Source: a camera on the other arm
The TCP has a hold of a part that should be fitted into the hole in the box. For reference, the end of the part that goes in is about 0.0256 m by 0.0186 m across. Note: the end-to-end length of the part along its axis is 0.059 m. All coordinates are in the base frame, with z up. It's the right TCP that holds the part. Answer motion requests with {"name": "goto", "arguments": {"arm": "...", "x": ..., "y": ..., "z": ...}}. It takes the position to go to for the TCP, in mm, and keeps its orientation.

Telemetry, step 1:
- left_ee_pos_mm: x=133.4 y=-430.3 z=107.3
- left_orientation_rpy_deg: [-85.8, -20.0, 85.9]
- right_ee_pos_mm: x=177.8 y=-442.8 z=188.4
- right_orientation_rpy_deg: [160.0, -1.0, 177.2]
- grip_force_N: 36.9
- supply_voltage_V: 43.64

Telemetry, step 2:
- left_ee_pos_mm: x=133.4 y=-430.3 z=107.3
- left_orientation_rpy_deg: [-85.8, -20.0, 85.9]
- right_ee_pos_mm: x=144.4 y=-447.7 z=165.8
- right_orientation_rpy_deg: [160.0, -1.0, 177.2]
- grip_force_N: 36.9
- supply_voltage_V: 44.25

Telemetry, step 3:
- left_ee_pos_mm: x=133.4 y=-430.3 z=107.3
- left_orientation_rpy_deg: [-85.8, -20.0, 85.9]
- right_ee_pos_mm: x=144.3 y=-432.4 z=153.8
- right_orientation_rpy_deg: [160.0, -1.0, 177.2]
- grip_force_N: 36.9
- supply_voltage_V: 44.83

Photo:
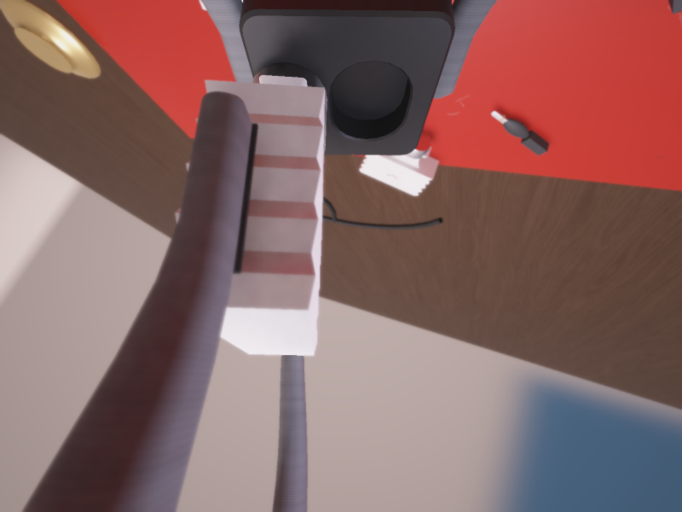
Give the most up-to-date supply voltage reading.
44.83 V
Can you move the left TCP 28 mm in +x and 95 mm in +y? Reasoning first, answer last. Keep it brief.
Now at x=133.4 y=-430.3 z=107.3
Move by x=28.0 y=95.0 z=0.0
x: 133.4 + 28.0 = 161.4
y: -430.3 + 95.0 = -335.3
z: 107.3 + 0.0 = 107.3
Answer: {"name": "goto", "arguments": {"arm": "left", "x": 161.4, "y": -335.3, "z": 107.3}}
